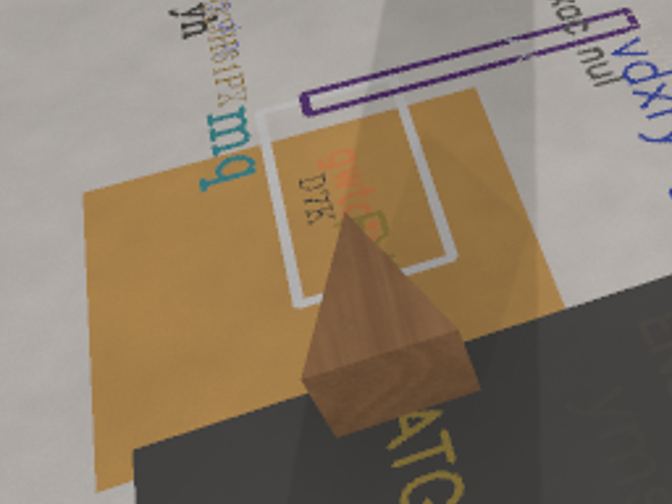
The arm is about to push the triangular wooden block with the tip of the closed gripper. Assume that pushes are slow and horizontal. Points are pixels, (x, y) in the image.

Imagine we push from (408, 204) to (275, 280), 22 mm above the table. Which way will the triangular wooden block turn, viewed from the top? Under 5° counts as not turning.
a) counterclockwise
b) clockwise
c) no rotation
a

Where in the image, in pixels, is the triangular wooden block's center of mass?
(383, 334)

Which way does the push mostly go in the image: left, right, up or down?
left
